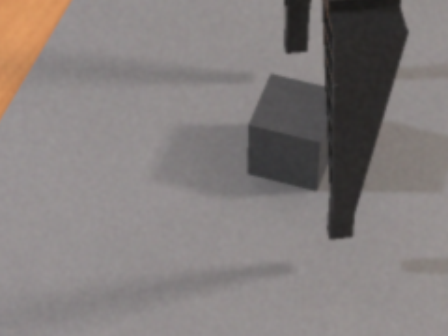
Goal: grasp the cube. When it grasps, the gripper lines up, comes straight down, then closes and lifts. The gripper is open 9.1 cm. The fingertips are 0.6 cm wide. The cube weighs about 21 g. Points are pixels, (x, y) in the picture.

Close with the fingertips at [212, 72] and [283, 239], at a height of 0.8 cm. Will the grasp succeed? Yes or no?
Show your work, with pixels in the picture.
Way in: clear.
The fingers overlap it by 2.1 cm from their tips.
They meet a corner or a slope.
That's too steep for friction to hold.
Answer: No
